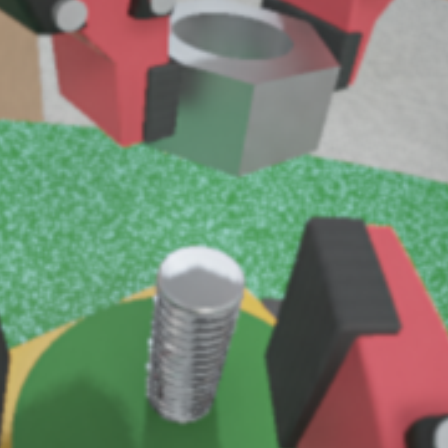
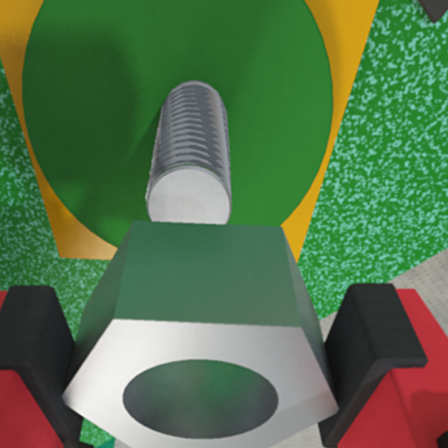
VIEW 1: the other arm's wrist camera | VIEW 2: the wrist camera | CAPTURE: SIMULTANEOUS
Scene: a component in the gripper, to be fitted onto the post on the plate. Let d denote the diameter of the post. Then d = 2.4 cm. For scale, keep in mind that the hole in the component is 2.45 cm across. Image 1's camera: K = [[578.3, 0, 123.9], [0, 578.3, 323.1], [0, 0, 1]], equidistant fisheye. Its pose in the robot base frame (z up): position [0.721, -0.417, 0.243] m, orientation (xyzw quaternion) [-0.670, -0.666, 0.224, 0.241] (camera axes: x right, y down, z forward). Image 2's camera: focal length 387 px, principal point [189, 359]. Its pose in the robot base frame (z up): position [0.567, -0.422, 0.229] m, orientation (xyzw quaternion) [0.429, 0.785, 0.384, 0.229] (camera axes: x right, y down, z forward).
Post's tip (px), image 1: [202, 276]
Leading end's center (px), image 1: [221, 118]
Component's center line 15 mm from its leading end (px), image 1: [229, 57]
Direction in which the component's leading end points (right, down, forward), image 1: [-0.02, 0.62, 0.78]
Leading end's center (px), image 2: [201, 311]
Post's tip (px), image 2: [188, 209]
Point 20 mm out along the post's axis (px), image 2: [186, 256]
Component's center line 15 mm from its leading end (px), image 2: [200, 377]
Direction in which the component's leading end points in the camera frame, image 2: [0.03, -0.80, 0.60]
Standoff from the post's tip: 44 mm
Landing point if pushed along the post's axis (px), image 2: [203, 188]
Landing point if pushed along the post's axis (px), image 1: [199, 257]

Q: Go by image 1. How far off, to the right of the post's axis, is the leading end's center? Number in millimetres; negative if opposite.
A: -1

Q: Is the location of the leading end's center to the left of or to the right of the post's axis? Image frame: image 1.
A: Left

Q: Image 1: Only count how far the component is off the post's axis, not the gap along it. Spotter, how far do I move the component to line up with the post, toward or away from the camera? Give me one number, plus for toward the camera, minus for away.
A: +7 mm

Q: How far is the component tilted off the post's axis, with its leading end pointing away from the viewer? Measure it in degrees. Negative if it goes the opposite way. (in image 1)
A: 0

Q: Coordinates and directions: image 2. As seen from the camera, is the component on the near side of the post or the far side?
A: near

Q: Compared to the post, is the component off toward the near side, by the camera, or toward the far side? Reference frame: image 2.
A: Toward the near side, 6 mm.
